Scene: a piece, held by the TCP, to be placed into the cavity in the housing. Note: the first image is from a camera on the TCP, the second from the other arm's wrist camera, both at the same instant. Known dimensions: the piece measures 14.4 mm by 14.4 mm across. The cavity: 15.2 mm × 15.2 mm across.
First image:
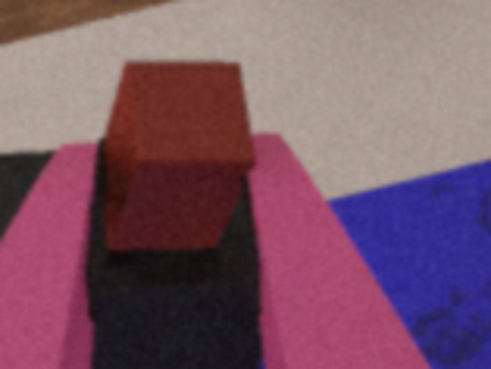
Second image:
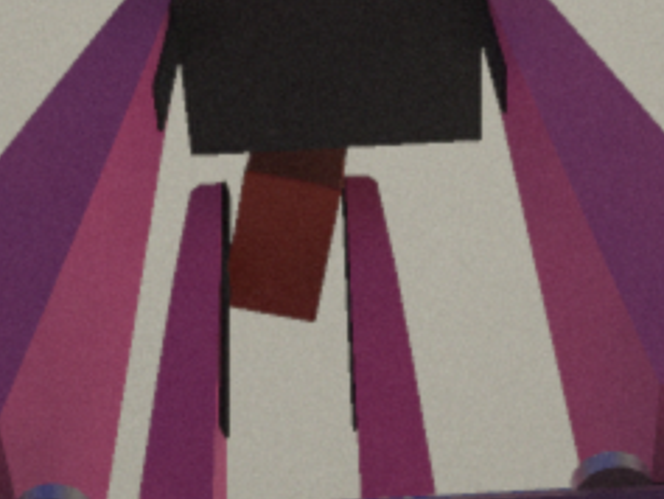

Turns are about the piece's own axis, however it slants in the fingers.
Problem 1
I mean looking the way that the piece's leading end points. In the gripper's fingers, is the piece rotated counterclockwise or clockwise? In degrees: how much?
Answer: Counterclockwise, 5°
